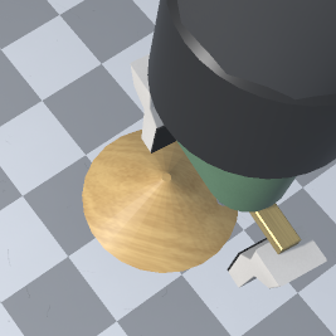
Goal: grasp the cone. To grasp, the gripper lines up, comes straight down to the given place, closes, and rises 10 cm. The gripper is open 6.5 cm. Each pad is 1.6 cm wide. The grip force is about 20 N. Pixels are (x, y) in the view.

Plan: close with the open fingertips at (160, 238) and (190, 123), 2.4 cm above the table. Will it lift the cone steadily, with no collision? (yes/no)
no
